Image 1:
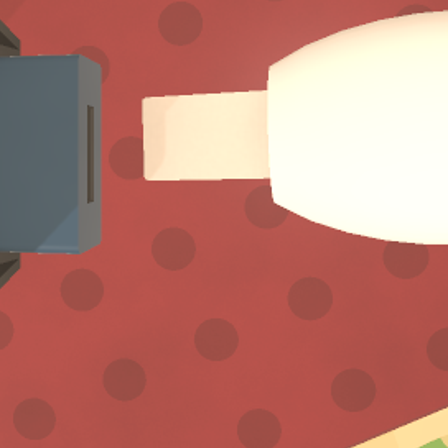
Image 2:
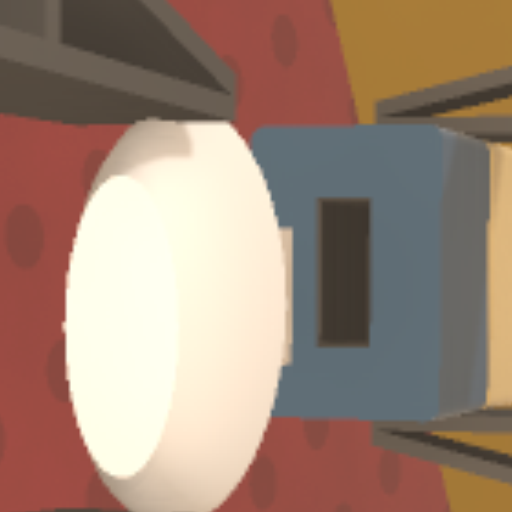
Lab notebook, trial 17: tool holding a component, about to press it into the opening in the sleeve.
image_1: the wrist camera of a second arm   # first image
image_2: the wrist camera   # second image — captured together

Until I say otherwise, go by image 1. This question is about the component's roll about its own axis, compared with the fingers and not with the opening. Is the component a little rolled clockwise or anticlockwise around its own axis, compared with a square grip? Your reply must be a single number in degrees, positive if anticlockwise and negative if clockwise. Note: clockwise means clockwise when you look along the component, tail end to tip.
0
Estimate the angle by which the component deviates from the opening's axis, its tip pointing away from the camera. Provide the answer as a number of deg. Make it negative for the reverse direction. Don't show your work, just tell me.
10
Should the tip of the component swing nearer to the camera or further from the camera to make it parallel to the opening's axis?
nearer
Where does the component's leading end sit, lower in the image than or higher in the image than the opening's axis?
higher
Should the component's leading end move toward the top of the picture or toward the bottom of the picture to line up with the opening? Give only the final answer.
down
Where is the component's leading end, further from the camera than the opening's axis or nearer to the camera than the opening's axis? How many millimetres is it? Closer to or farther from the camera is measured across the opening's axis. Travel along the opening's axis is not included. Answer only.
further, 4 mm
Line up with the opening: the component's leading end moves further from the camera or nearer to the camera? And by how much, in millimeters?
nearer, 4 mm
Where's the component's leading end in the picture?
(146, 139)
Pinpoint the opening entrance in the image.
(90, 154)
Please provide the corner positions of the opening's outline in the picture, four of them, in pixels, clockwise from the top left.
(87, 107), (93, 109), (93, 199), (87, 200)
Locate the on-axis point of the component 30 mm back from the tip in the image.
(376, 130)
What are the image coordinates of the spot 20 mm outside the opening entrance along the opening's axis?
(240, 154)
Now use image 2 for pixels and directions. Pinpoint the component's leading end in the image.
(274, 295)
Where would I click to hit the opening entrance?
(343, 272)
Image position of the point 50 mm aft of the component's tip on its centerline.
(149, 321)
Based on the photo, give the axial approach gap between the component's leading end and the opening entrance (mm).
7 mm
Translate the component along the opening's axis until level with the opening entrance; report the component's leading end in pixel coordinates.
(300, 295)
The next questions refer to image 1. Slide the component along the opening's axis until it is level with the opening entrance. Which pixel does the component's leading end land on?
(95, 139)
